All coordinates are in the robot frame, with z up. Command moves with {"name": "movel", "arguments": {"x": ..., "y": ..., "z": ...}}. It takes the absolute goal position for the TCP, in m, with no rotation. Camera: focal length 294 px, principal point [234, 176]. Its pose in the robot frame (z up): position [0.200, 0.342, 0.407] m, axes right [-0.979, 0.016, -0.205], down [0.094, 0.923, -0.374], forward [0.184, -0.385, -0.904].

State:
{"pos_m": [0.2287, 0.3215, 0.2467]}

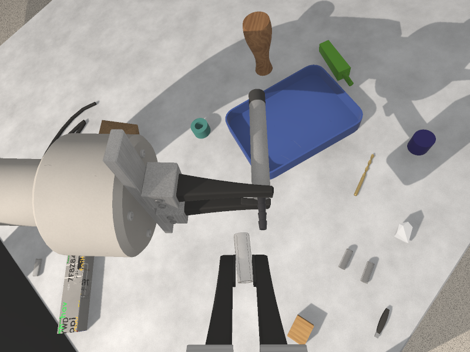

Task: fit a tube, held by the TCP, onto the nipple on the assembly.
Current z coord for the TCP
0.2467
